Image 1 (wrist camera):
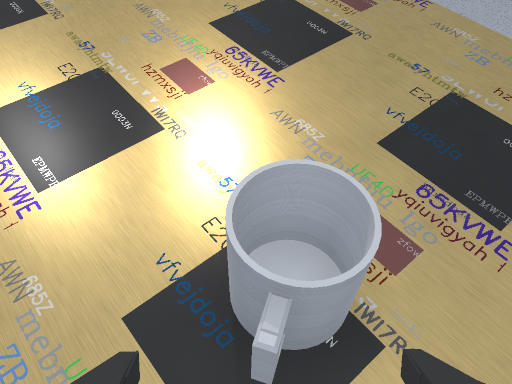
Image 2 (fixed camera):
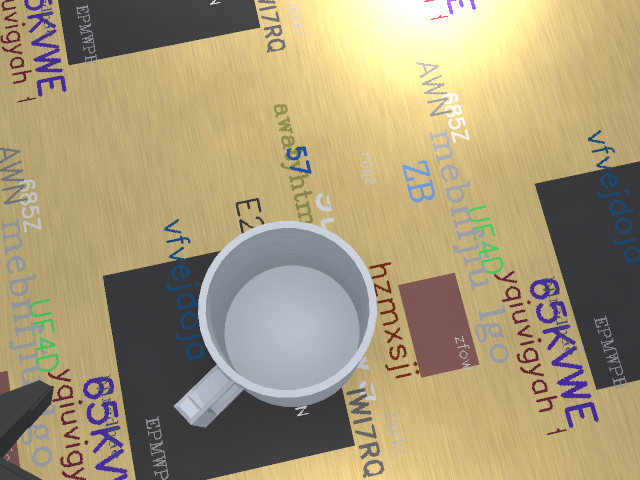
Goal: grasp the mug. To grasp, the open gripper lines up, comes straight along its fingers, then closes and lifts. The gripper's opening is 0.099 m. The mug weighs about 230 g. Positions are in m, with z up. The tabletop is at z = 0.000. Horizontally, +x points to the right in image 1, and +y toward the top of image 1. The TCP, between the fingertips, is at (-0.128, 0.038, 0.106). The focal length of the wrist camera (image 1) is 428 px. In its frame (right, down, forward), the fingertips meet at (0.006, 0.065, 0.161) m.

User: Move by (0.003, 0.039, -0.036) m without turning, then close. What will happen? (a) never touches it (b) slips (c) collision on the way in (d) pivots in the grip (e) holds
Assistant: e

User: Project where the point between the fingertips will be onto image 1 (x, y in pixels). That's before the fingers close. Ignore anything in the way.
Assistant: (271, 306)

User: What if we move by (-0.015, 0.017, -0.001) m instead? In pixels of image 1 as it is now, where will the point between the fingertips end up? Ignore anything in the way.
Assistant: (232, 321)

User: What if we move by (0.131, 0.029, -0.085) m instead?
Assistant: (489, 359)

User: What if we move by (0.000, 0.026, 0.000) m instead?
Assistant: (270, 299)
